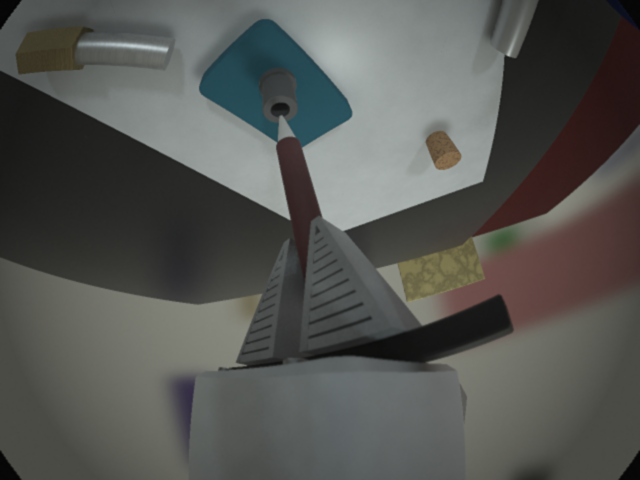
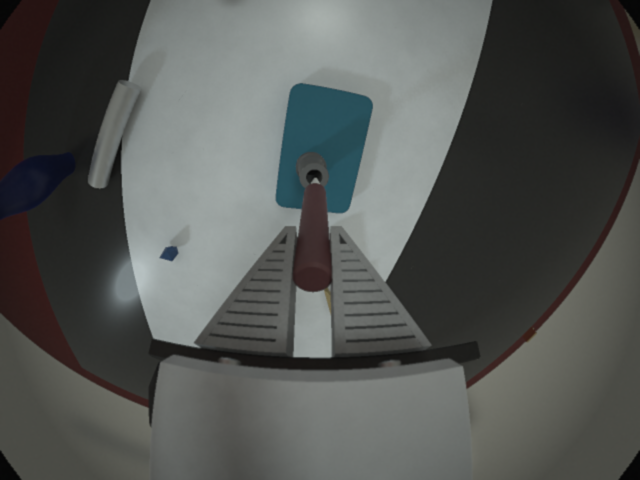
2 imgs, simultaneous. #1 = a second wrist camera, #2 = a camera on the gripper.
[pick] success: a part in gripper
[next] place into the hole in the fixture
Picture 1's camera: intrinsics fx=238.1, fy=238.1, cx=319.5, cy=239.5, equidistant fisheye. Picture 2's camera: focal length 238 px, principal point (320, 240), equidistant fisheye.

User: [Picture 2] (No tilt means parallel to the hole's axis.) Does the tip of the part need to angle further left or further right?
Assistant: Further left
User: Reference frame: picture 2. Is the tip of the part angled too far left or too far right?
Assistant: Too far right
